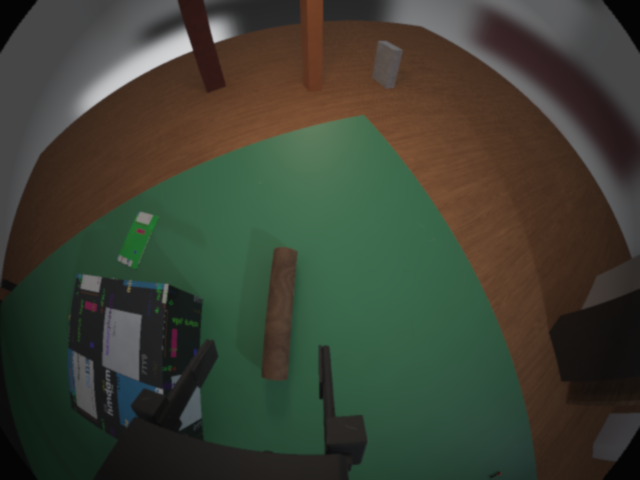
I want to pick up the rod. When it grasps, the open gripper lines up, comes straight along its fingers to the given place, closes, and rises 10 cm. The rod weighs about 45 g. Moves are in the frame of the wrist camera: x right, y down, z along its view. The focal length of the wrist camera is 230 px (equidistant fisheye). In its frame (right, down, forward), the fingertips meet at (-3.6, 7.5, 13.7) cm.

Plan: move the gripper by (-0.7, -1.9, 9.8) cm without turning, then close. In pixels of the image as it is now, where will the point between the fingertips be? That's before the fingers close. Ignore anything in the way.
(278, 292)

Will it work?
Yes.

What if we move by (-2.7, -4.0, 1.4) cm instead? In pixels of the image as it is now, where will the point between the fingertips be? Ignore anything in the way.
(230, 289)

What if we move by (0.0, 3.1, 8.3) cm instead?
(284, 342)

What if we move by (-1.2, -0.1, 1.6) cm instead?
(253, 340)

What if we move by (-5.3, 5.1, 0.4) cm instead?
(208, 395)

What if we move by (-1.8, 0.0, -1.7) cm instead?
(231, 361)

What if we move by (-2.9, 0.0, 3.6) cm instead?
(240, 330)

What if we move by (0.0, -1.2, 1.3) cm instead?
(267, 329)

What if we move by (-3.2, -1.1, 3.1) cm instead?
(234, 319)
